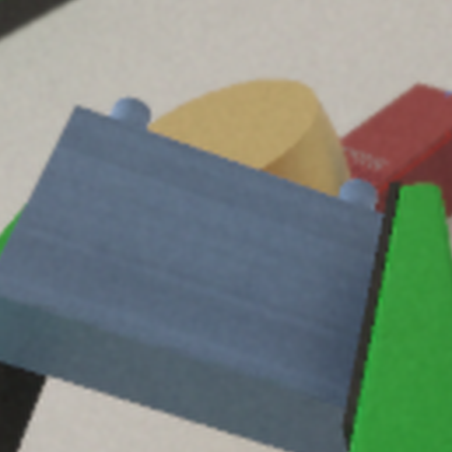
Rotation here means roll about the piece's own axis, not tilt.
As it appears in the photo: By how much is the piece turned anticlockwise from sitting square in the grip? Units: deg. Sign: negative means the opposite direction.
-28

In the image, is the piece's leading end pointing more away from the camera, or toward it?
away
